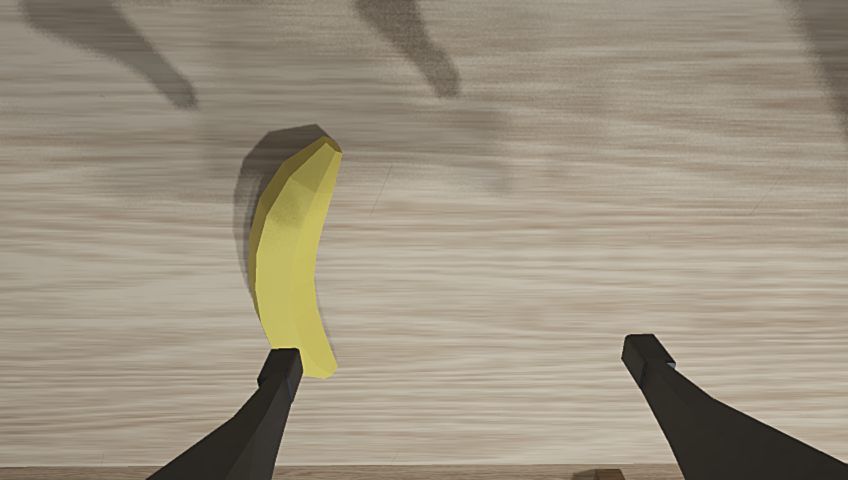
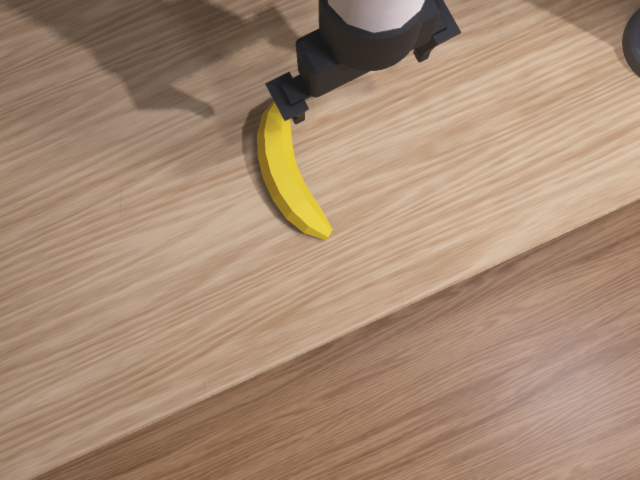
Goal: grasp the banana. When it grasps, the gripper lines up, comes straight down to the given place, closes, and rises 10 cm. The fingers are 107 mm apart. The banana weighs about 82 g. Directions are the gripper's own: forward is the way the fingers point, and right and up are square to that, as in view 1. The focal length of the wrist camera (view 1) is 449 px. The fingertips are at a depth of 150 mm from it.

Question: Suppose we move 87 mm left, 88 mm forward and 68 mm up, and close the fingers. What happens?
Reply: The fingers miss it, and close on air.

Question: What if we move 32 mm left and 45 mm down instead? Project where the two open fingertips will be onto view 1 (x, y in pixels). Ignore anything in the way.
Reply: [236, 457] and [520, 446]

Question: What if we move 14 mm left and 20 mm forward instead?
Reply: [277, 326] and [563, 315]
